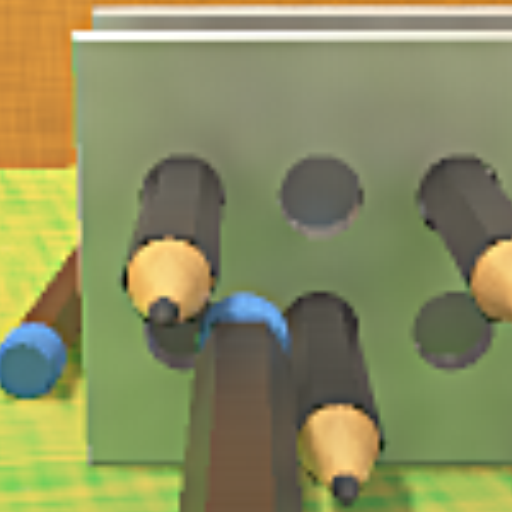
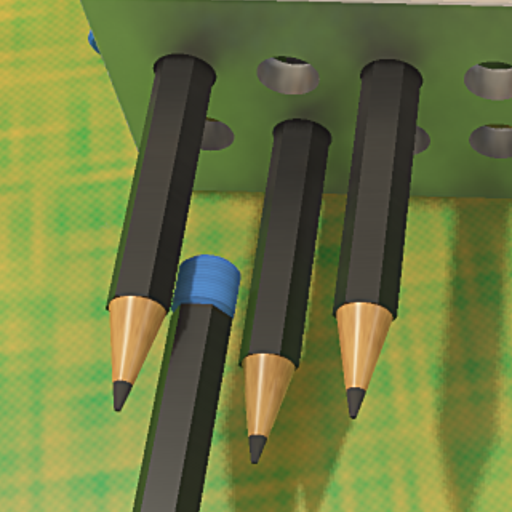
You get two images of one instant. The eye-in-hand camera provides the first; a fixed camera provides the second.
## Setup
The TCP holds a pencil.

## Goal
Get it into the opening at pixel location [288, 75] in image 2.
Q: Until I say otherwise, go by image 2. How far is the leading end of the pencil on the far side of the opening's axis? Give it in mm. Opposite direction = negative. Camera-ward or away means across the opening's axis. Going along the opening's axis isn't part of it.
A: 13
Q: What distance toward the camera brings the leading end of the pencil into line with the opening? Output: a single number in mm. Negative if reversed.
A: 13
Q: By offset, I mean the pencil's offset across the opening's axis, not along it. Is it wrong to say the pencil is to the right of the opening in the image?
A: Yes
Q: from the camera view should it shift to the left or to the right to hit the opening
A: to the right
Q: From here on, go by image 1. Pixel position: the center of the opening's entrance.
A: [321, 197]
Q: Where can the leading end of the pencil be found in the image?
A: [243, 336]
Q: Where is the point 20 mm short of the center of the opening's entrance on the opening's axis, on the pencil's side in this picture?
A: [328, 226]
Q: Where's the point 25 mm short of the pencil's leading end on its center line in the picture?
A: [242, 397]
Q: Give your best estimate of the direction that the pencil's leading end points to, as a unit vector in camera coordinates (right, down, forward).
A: [0.01, -0.36, 0.93]
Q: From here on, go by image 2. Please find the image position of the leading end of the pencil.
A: [211, 267]
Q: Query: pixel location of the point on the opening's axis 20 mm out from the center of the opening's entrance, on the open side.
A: [273, 166]
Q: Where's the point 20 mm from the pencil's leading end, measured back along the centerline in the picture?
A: [192, 368]
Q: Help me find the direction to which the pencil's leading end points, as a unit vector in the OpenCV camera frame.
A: [0.04, -0.84, 0.55]
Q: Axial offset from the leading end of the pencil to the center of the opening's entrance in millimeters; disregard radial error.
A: 35 mm
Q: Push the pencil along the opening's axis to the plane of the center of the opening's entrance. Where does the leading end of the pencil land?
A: [238, 107]
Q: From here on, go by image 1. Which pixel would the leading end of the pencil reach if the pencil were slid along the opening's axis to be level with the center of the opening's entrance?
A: [242, 270]
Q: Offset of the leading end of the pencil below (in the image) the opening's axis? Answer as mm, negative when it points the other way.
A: 10
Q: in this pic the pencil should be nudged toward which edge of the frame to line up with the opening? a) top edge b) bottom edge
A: a
